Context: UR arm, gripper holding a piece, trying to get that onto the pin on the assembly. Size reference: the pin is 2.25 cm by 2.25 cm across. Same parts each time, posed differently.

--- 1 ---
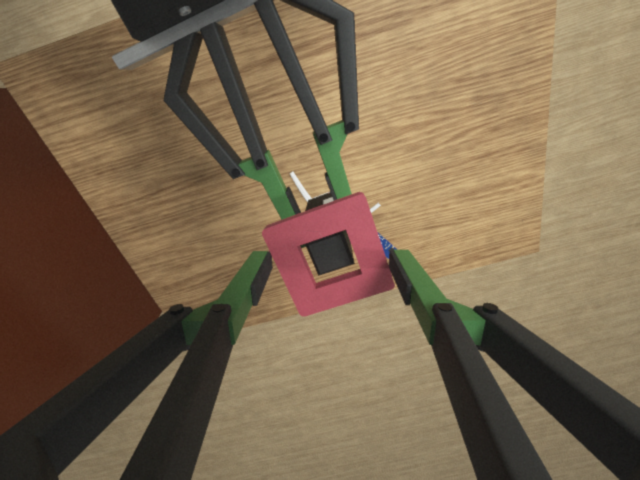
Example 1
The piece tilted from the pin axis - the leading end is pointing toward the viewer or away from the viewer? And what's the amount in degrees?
0 degrees
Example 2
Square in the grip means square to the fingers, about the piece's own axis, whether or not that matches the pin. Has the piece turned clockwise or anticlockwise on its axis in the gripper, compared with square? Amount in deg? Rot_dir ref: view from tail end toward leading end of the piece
anticlockwise, 20 degrees
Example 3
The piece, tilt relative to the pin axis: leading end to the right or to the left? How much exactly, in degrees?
0 degrees
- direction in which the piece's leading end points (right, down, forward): [0.03, -0.35, 0.94]

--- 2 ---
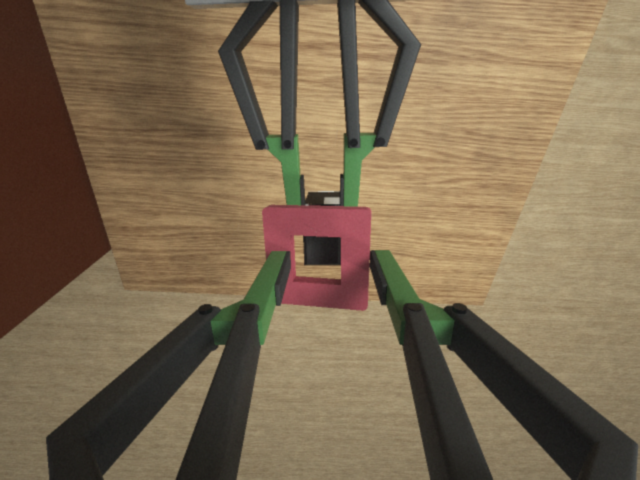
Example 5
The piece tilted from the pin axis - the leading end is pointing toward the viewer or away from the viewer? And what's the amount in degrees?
away, 1 degree
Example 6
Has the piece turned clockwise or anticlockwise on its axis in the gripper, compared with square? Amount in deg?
0 degrees
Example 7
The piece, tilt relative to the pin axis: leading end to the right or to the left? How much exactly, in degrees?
right, 10 degrees
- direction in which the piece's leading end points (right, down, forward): [0.19, -0.31, 0.93]
